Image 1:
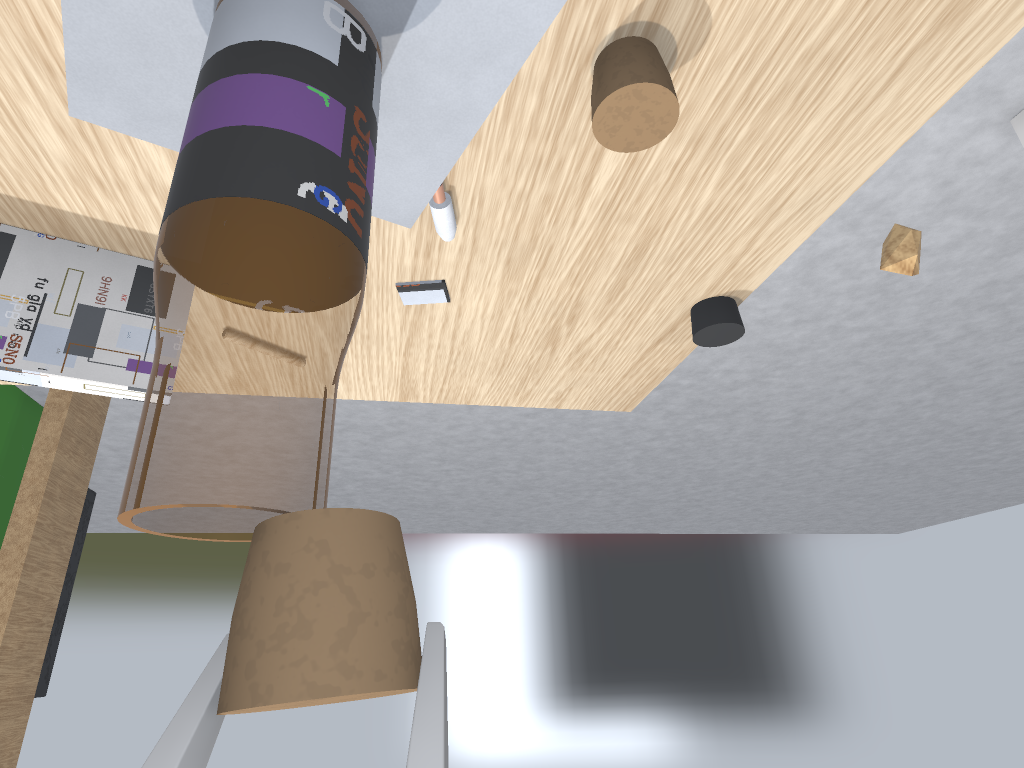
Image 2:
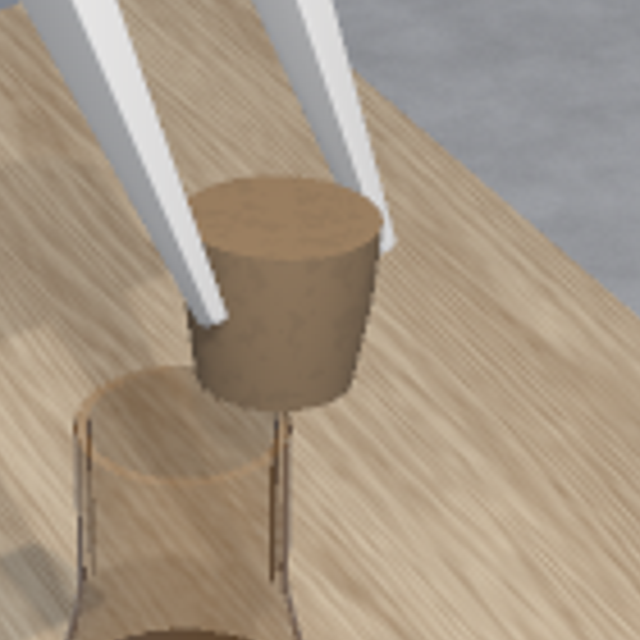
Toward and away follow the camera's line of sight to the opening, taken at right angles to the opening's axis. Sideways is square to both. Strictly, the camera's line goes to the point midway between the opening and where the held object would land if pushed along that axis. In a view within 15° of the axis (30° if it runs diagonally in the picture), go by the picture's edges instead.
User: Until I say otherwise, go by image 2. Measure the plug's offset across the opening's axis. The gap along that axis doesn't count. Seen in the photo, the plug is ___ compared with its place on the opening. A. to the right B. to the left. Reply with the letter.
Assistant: A
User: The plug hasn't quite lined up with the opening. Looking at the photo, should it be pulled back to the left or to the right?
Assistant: It should be pulled back to the left.
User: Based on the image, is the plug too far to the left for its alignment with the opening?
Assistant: No
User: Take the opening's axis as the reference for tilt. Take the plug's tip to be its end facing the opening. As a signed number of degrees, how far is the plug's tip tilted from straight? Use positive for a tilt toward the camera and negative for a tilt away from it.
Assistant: +6°
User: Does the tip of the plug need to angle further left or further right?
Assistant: Further right
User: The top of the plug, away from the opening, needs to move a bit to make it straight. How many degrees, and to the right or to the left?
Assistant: 2° to the left
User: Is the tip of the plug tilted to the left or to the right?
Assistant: The tip is tilted to the left.
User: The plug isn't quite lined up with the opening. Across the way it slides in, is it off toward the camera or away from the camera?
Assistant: away
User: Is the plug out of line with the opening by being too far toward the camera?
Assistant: No
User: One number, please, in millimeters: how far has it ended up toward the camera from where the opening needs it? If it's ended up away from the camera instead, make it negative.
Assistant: -13.1 mm
